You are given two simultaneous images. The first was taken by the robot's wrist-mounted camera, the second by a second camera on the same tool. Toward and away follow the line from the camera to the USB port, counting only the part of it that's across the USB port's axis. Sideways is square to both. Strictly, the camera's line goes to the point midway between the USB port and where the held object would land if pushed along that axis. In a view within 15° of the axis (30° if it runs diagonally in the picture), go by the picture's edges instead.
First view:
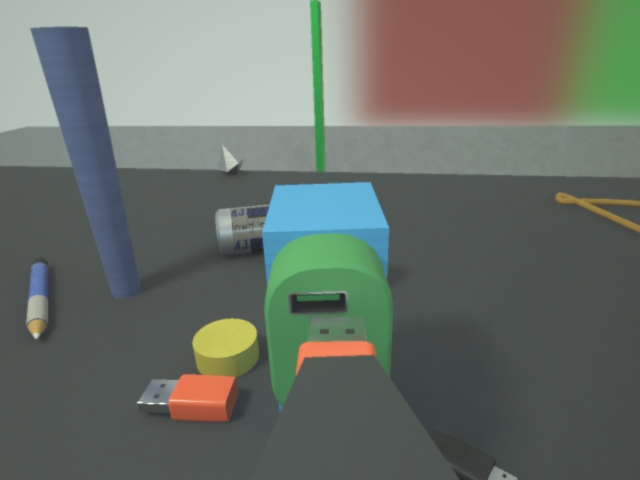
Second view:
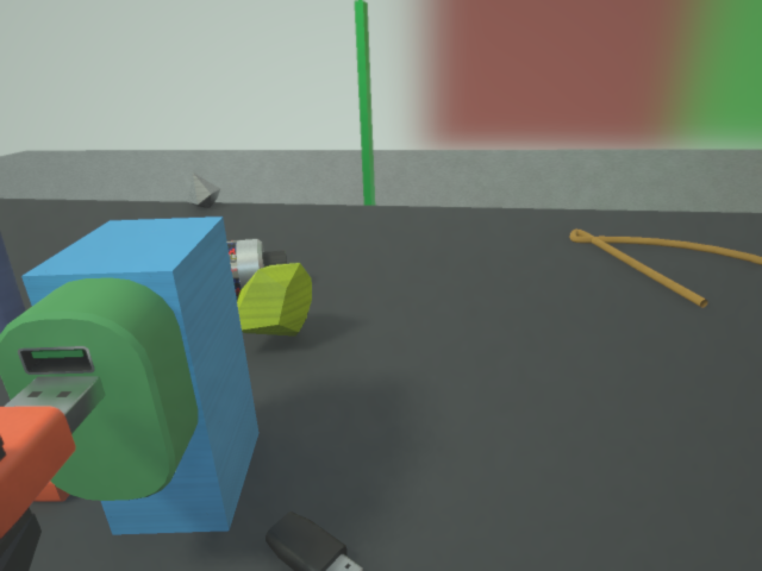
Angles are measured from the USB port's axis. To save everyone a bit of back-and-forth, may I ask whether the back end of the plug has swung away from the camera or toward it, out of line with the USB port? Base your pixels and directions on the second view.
Away
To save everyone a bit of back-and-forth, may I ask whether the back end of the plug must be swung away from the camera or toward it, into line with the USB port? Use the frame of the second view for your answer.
Toward
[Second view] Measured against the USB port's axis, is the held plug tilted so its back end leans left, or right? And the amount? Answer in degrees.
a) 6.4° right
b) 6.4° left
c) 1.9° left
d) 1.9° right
c
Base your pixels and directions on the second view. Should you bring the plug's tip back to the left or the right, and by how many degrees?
The left, 1.9°
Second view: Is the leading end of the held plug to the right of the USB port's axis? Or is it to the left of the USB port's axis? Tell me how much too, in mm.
right, 5 mm
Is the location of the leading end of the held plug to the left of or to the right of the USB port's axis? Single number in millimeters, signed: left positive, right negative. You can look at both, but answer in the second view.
-5
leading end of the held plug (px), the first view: [337, 324]
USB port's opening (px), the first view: [318, 303]
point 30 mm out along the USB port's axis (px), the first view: [319, 403]
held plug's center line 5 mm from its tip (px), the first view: [337, 338]
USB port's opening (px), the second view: [56, 360]
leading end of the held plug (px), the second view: [72, 385]
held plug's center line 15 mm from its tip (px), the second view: [17, 441]
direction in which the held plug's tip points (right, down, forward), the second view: [0.04, -0.41, 0.91]
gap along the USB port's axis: 4 mm
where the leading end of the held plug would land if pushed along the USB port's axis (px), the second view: [82, 374]
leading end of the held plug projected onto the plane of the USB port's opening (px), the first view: [336, 314]
